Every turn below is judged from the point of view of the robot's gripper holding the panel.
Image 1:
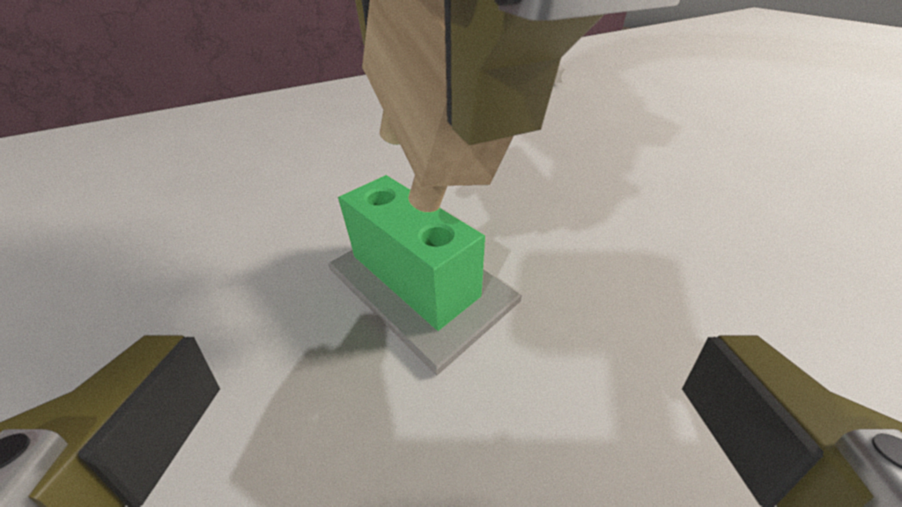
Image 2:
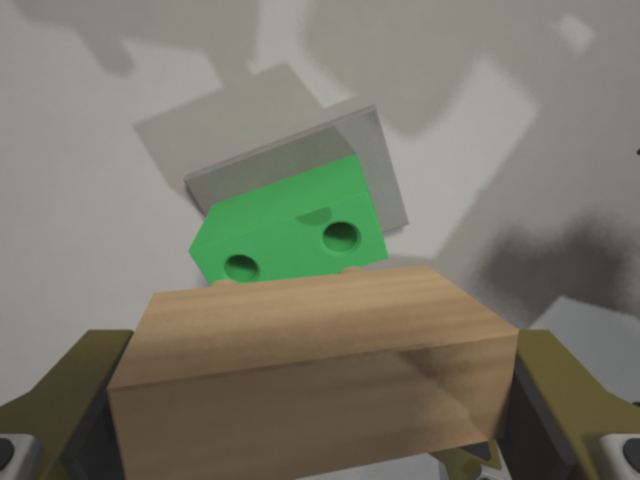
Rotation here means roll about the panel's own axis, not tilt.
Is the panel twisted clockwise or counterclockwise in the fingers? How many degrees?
2° counterclockwise
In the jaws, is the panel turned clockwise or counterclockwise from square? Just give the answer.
Counterclockwise
